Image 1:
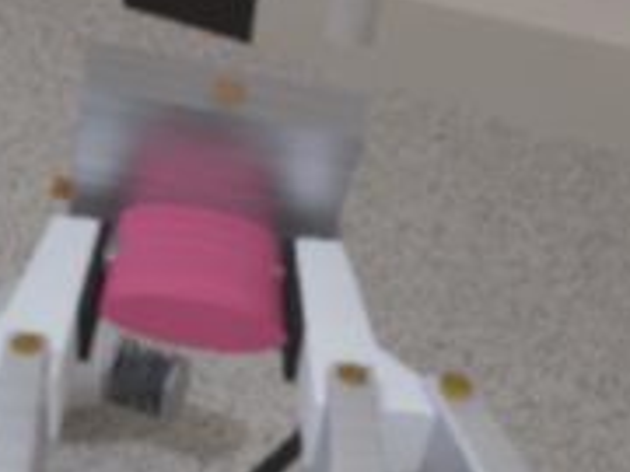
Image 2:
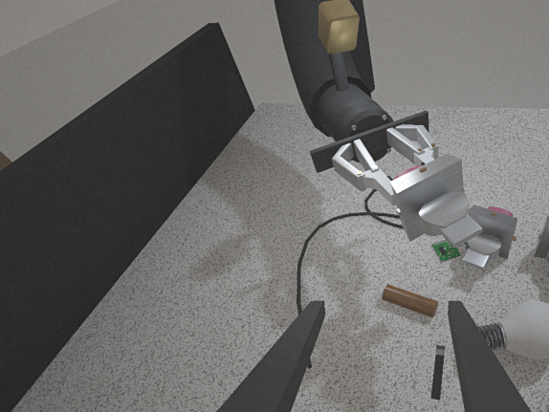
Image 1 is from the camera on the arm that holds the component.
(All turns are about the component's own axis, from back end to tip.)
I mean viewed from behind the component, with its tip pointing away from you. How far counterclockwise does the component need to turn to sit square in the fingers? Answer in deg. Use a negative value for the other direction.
+6.1
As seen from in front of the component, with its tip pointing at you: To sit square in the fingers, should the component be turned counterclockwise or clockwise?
Clockwise
